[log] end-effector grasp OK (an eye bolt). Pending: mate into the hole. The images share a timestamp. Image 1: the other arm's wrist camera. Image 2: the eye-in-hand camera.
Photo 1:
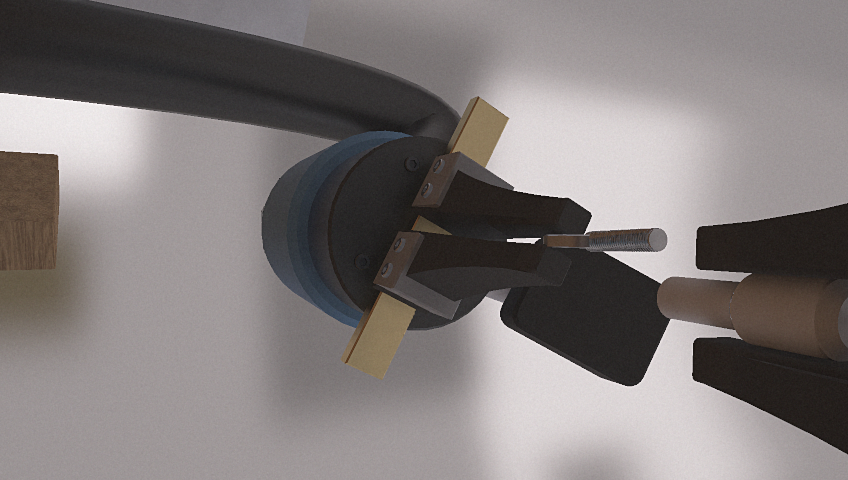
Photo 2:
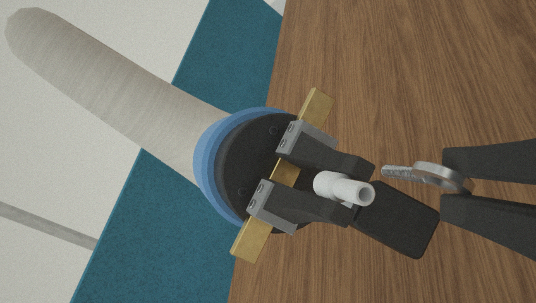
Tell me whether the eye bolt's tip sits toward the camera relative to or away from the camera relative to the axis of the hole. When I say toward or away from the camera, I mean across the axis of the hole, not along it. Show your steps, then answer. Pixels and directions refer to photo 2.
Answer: Tip at [386, 170], hole at [365, 194]
Gap along the axis ≈ 0.4 mm
Pushed straight in, it lands at [386, 170]
Its miss has a component of 16.0 px away from the camera
Scale that way ≈ 2.98 px/mm
Offset = 16.0 / 2.98 = 5.4 mm
Answer: away
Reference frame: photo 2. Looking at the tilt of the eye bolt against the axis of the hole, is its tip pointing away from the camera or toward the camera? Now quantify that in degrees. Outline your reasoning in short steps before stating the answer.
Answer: Tip at [386, 170]
30 mm back along its center line: [463, 180]
If it were straight, that would be at [467, 180]
The difference has a component of 4.6 px toward the camera
At about 3.76 px/mm, that's 4.6 / 3.76 = 1.2 mm
Its tail end leans asin(1.2 / 30) = 2° that way, so its tip points away from the camera
Answer: 2° away
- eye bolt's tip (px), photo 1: [658, 239]
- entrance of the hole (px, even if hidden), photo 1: [672, 297]
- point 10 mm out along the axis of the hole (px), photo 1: [630, 292]
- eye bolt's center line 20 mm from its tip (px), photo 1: [587, 241]
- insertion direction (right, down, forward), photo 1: [0.34, 0.00, -0.94]
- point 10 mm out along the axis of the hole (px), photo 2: [385, 199]
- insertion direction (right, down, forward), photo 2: [-0.27, -0.02, 0.96]
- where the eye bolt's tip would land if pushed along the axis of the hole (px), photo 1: [660, 239]
